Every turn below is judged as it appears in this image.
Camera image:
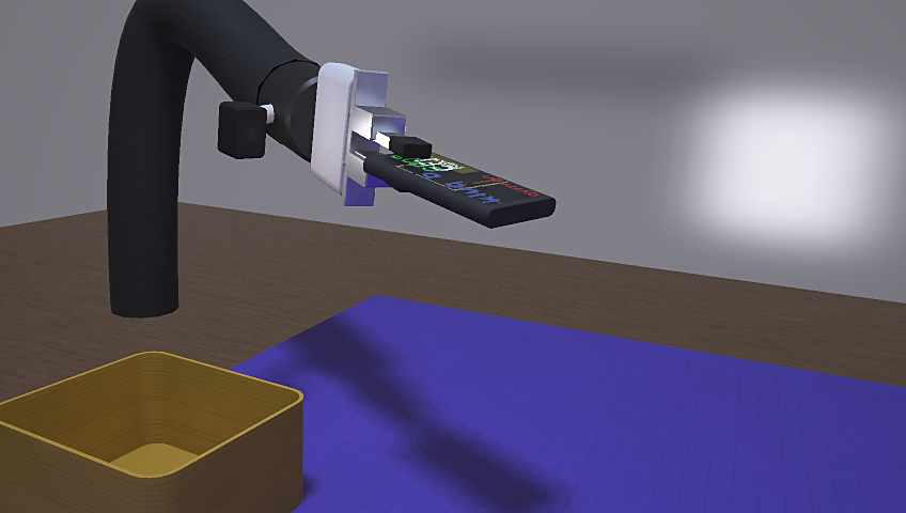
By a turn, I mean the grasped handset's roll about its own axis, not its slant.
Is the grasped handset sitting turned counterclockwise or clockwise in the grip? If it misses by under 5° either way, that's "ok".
ok

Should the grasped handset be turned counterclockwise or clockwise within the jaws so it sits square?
clockwise
